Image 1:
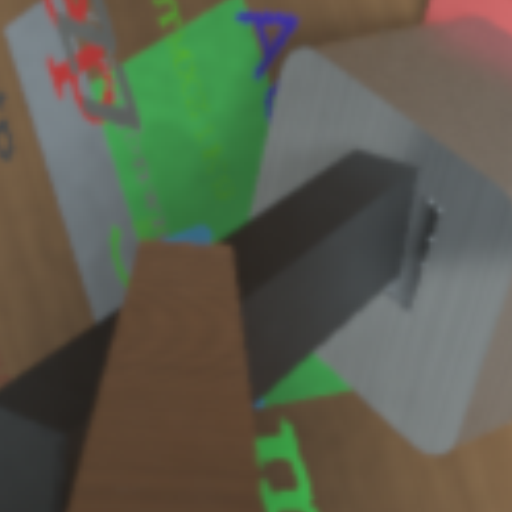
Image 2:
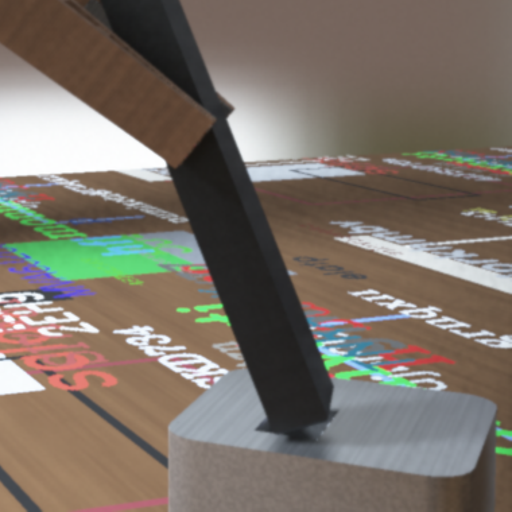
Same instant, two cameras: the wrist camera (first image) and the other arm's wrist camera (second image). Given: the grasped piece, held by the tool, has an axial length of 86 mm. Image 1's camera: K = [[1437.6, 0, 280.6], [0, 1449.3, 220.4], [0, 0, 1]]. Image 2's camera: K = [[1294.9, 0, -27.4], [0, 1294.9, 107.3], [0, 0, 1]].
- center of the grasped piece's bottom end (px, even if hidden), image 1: (380, 210)
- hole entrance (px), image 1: (399, 242)
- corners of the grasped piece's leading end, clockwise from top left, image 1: (361, 152), (415, 168), (398, 268), (346, 250)
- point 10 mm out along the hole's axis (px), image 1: (349, 259)
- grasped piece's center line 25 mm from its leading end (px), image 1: (301, 271)
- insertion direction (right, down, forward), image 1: [0.76, -0.22, 0.61]
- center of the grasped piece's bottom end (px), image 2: (305, 412)
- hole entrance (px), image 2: (298, 419)
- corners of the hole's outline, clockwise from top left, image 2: (281, 401), (337, 409), (315, 438), (256, 430)
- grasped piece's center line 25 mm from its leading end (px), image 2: (254, 283)
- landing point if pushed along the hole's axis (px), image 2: (305, 429)
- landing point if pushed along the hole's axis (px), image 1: (395, 206)
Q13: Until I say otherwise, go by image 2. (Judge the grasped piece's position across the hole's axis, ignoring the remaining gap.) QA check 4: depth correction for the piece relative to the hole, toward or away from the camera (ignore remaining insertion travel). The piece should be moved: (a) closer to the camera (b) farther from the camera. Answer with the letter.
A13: b
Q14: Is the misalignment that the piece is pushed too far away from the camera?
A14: No
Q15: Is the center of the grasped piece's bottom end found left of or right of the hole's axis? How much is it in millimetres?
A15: 1.4 mm right
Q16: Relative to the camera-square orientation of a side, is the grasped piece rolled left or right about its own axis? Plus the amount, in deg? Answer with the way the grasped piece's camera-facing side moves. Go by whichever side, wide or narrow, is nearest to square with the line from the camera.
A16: 11° left
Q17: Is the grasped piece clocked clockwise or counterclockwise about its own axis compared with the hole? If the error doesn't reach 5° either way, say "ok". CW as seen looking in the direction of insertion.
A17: counterclockwise
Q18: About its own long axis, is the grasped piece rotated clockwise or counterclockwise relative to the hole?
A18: counterclockwise
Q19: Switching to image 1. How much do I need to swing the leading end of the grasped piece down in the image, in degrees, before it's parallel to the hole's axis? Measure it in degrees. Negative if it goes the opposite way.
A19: 11
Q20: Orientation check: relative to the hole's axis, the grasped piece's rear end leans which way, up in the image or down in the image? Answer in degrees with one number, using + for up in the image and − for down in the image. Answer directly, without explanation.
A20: -11
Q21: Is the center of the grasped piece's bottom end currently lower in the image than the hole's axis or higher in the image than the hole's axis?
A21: higher
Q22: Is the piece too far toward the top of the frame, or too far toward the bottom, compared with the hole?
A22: Too far toward the top
